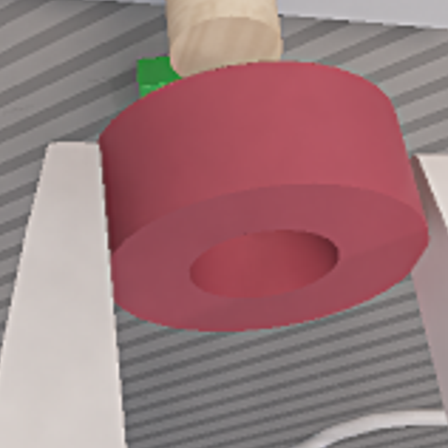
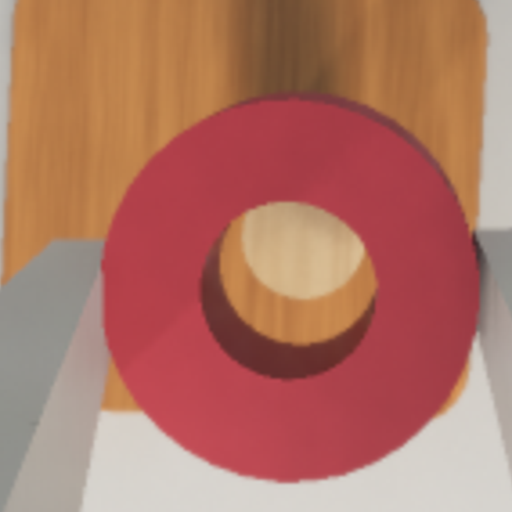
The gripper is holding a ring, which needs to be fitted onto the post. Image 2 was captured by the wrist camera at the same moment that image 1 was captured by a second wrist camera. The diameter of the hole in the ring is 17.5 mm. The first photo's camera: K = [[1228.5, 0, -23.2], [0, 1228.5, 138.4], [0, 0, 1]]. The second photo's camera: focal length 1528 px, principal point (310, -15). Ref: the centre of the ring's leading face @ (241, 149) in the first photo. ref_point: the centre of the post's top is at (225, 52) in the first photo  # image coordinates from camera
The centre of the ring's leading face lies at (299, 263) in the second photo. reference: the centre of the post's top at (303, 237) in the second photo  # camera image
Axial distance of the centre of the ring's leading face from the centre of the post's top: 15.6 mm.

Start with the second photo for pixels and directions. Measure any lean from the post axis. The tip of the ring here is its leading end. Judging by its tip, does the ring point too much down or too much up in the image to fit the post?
down

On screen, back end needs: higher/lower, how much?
Lower, 2°

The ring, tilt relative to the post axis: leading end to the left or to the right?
right

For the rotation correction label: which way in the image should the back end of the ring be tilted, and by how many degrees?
Right, 4°

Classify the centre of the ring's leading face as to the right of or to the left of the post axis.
left

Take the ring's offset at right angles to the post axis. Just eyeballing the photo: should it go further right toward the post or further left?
It should go further right.

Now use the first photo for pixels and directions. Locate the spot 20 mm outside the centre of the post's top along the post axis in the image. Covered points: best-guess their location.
(239, 178)

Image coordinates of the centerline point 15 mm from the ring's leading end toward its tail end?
(261, 255)

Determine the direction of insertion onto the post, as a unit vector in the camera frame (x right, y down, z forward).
[0.03, -0.82, 0.58]

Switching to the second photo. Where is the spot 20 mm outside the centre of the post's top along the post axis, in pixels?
(305, 271)

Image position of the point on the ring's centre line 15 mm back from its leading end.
(289, 288)

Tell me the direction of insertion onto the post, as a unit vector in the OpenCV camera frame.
[-0.01, -0.02, 1.00]

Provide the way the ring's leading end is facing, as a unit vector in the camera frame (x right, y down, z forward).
[0.06, 0.02, 1.00]

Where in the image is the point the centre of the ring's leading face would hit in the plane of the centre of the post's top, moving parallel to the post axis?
(298, 237)

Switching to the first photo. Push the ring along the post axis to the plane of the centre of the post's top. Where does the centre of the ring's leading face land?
(230, 52)
